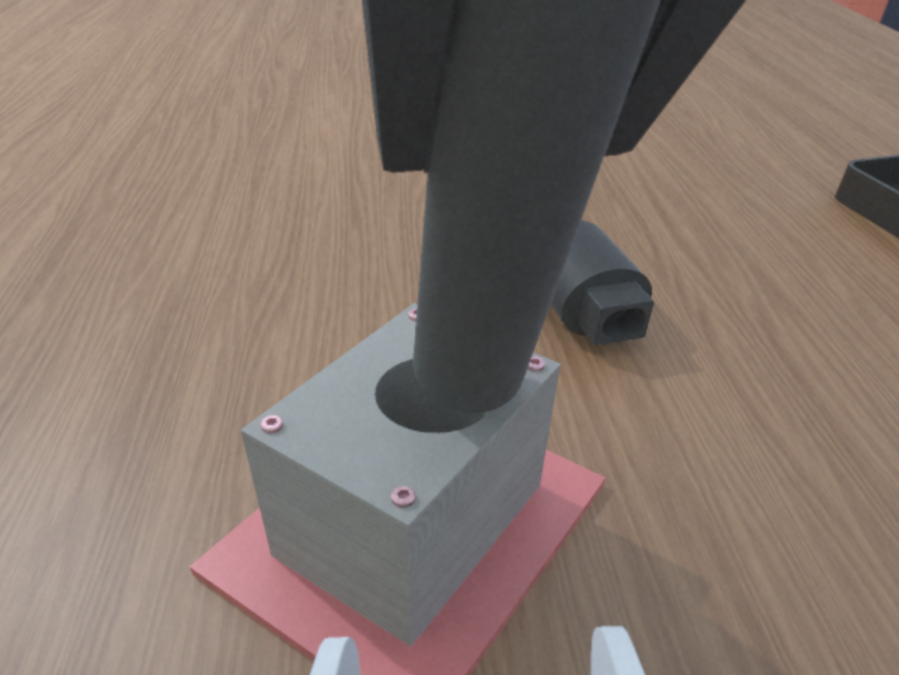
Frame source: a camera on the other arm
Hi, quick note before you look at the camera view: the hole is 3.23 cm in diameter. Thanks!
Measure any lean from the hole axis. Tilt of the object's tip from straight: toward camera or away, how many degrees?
Away, 20.5°

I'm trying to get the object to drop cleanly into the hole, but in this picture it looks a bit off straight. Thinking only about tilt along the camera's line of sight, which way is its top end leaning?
Toward the camera

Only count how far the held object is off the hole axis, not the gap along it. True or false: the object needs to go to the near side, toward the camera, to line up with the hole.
True

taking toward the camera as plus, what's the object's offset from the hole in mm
-3.0 mm

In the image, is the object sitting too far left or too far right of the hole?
Right

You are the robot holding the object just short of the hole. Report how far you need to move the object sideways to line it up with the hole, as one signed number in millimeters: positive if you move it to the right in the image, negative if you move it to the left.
-8.9 mm

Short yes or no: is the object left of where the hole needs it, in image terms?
No

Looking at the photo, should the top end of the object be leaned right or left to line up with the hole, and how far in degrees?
Left, 4.1°

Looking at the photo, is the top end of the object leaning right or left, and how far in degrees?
Right, 4.1°

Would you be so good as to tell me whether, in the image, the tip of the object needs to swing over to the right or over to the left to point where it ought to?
It needs to swing 4.1° over to the right.
